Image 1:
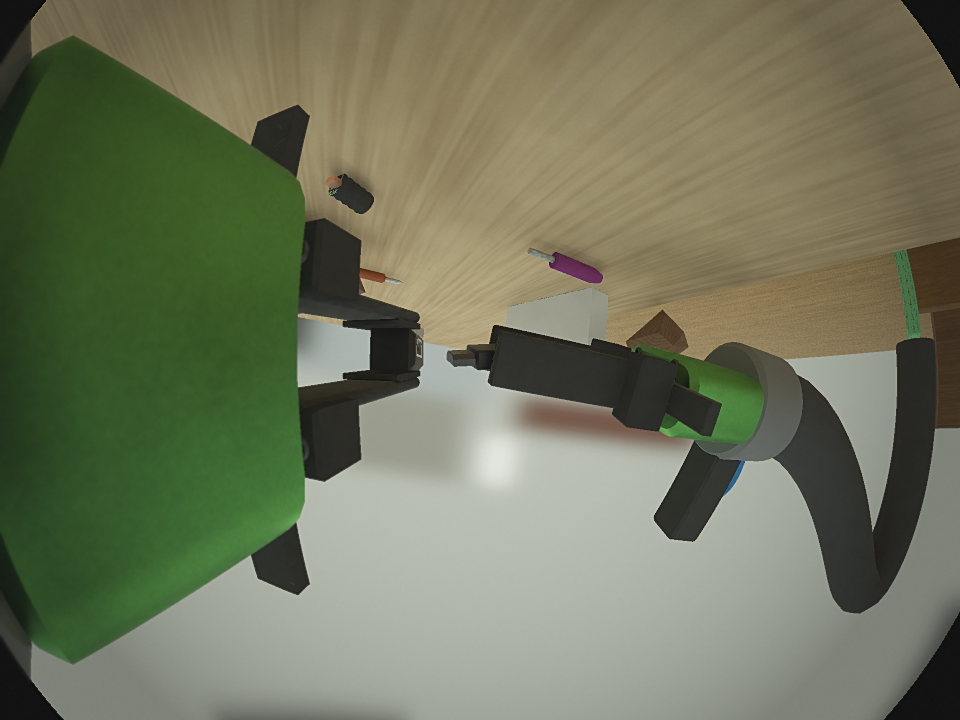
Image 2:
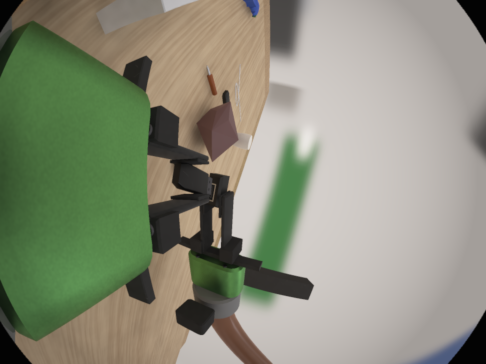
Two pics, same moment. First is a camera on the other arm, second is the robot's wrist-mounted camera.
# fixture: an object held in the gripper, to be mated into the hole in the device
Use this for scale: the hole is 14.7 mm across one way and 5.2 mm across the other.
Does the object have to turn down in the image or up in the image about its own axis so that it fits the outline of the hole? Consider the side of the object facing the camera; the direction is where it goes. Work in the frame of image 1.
up
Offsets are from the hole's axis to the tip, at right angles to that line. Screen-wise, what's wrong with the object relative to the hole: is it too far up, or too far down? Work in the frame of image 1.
It's too far down on the screen.
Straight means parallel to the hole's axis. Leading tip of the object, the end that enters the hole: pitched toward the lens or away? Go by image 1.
Toward the lens
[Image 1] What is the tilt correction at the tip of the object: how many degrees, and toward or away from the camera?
13° away from the camera
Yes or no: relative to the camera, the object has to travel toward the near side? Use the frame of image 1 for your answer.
Yes
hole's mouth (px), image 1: (419, 348)
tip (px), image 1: (449, 357)
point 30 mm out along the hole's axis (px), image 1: (497, 349)
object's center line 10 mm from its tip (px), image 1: (473, 356)
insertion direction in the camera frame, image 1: [-1.00, -0.01, -0.04]
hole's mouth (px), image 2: (211, 192)
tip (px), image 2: (209, 186)
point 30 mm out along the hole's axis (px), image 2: (192, 194)
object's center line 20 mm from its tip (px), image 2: (196, 181)
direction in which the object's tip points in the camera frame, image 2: [0.34, 0.24, 0.91]
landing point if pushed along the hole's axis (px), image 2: (215, 186)
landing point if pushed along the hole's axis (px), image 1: (421, 357)
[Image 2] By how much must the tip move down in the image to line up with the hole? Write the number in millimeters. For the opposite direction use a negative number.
5
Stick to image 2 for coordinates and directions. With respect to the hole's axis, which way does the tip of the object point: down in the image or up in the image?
down
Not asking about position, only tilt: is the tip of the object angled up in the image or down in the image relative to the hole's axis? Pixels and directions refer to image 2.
down
